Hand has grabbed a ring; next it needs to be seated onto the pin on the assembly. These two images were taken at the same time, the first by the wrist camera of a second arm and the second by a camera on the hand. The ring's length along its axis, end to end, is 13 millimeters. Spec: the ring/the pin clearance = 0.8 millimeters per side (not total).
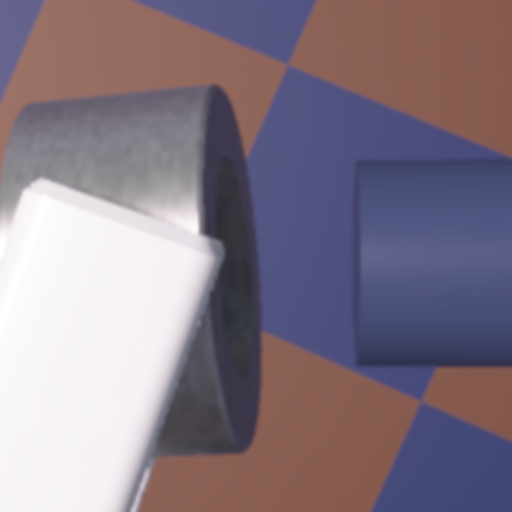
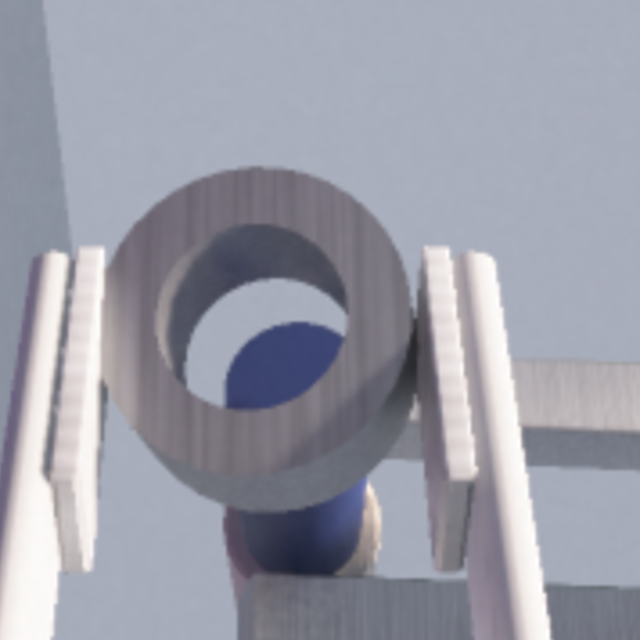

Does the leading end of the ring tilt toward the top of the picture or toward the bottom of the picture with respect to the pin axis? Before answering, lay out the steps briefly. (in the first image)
Leading end at [235, 268]
10 mm back along its center line: [91, 278]
If it were straight, that would be at [88, 267]
The difference has a component of 10.5 px toward the bottom of the picture
At about 14.48 px/mm, that's 10.5 / 14.48 = 0.7 mm
Its tail end leans asin(0.7 / 10) = 4° that way, so its leading end points toward the top of the picture
Answer: Up
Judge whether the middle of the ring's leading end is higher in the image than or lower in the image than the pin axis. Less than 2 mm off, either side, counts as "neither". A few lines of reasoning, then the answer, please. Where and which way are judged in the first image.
Leading end at [235, 268], pin at [356, 263]
Gap along the axis ≈ 7.9 mm
Pushed straight on, it lands at [354, 268]
Its miss has a component of 4.8 px toward the bottom of the picture
Scale that way ≈ 15.11 px/mm
Offset = 4.8 / 15.11 = 0.3 mm
Answer: neither
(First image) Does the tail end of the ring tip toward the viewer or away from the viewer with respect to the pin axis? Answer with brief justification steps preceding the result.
If it were straight, the ring would be seen about 92° from end-on
It's seen about 98° from end-on
Its tail end leans 98 - 92 = 6° away from the viewer, so its leading end points toward the viewer
Answer: Away
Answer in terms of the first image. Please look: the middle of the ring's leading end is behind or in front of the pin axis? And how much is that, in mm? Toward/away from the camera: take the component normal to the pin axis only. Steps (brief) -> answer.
The first image: leading end at [235, 268], pin at [356, 263]
The second image: leading end at [272, 363], pin at [299, 392]
Let g be the gap along the axis, d the offset away from the first image's camera, and s the offset downward in the first image
s ≈ 0.3 mm
In the first image it looks 8.0 mm out along the axis: 1.0 g + 0.04 d = 8.0
In the second image it looks -2.2 mm across the axis (right is positive): -1.0 d - 0.01 s = -2.2
Solving: g = 7.9 mm, d = 2.2 mm
Answer: Behind, 2.2 mm
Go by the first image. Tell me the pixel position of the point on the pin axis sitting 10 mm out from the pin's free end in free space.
[202, 263]
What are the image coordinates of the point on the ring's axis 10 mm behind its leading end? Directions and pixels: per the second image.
[256, 326]
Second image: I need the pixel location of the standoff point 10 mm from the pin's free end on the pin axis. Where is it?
[298, 350]
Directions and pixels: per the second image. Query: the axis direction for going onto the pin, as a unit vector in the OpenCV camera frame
[0.03, 0.51, 0.86]
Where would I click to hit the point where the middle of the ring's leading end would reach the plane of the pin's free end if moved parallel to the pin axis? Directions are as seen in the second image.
[274, 396]
